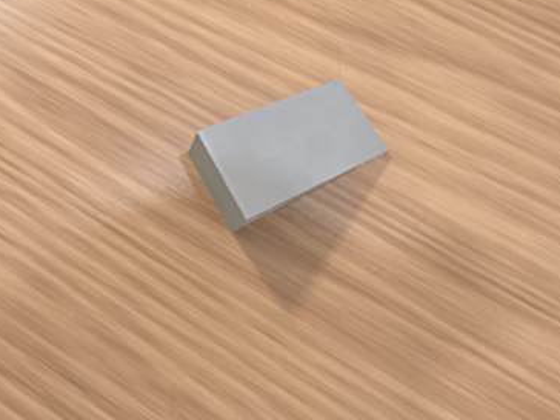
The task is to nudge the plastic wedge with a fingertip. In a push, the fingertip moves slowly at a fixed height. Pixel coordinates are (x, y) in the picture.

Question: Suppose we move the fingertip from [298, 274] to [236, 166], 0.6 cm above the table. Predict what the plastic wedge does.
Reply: It slides, and turns clockwise by about 30° (seen from above).
